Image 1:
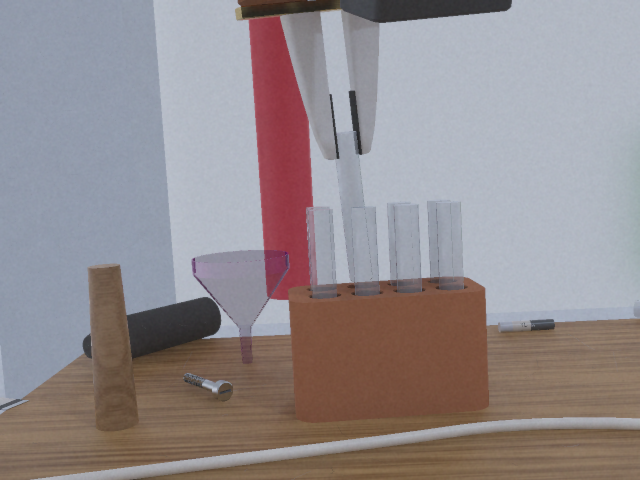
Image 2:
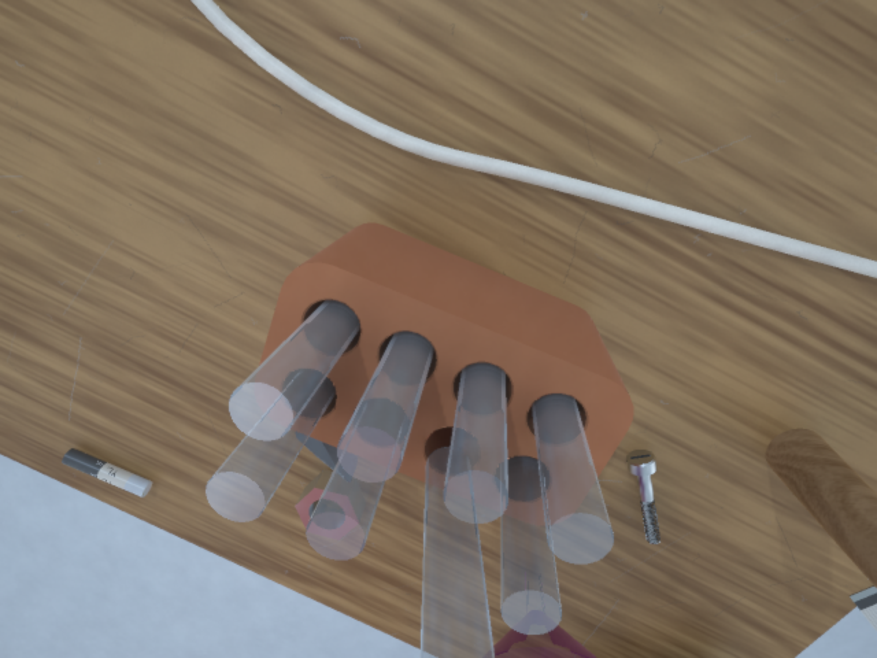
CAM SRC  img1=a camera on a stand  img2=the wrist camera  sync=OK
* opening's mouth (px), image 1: (362, 285)
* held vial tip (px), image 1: (361, 279)
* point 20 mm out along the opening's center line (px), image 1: (360, 250)
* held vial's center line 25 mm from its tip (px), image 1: (356, 236)
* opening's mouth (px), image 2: (452, 451)
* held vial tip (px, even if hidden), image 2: (447, 465)
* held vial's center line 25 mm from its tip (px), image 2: (450, 519)
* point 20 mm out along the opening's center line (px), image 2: (445, 496)
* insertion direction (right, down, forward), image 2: [0.11, -0.36, 0.93]
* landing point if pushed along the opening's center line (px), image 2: (448, 458)
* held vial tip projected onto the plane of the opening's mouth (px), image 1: (361, 285)
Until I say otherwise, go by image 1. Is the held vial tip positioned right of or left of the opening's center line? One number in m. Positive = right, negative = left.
-0.0003
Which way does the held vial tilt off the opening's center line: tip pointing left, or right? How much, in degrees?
3.7° right
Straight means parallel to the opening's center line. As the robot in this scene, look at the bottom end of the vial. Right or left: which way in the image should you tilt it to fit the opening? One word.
left
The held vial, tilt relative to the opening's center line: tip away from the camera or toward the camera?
away
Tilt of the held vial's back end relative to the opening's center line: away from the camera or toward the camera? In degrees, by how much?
7.4° toward
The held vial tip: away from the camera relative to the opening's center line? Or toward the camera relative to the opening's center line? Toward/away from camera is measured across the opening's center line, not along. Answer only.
away
